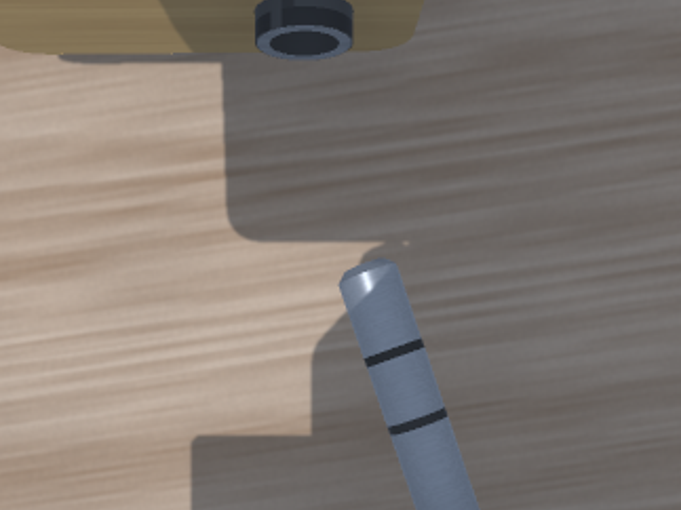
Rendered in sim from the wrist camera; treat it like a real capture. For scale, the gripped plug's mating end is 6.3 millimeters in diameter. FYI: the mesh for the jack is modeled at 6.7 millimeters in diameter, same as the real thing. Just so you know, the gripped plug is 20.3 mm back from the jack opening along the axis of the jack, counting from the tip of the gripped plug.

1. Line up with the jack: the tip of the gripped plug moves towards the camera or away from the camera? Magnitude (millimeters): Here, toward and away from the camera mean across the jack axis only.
towards, 4.4 mm
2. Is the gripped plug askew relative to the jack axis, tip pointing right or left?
left
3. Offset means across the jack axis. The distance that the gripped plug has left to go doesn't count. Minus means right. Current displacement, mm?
-5.8 mm
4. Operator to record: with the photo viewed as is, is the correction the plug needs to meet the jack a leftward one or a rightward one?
Leftward
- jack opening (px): (304, 43)
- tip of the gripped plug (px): (364, 265)
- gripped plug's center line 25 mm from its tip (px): (441, 492)
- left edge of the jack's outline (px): (269, 44)
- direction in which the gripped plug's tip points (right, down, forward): [-0.34, -0.94, -0.10]
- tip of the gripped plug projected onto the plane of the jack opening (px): (363, 58)
